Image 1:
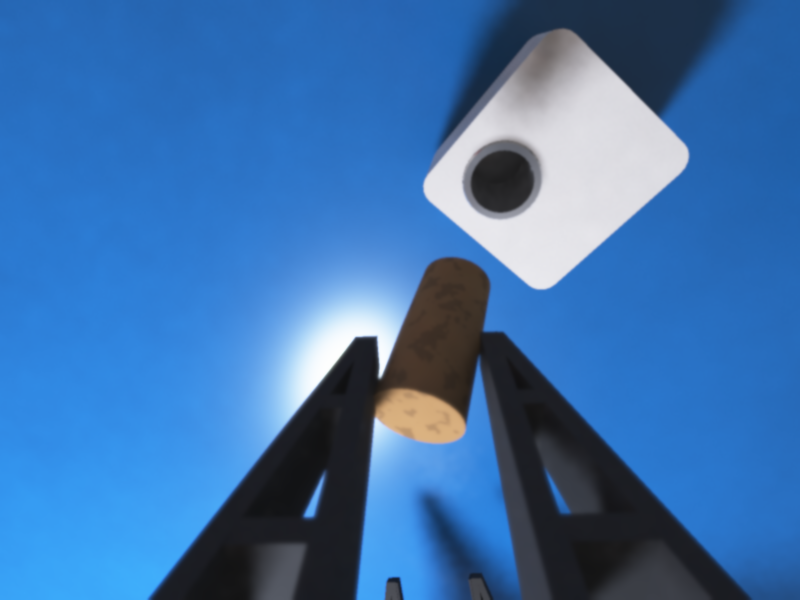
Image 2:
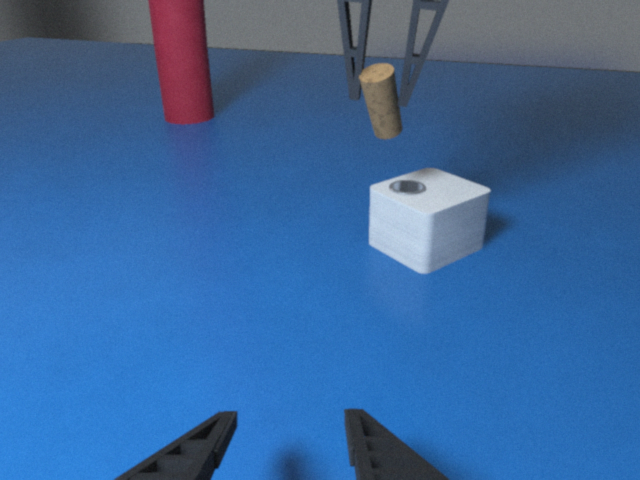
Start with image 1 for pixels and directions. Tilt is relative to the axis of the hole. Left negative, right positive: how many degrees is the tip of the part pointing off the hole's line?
11°

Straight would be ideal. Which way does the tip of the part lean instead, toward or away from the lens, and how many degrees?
Toward the lens, 19°

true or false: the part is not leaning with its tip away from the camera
true

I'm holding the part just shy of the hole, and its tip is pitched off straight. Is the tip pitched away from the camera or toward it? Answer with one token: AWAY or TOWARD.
TOWARD

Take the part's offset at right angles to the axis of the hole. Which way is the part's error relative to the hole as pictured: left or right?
Left

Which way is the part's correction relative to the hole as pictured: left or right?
Right

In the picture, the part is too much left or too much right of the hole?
Too much left

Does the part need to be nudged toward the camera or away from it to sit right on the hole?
Toward it

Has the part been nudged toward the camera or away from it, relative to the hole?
Away from it

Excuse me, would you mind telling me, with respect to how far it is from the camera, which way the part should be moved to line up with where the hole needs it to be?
Nearer the camera
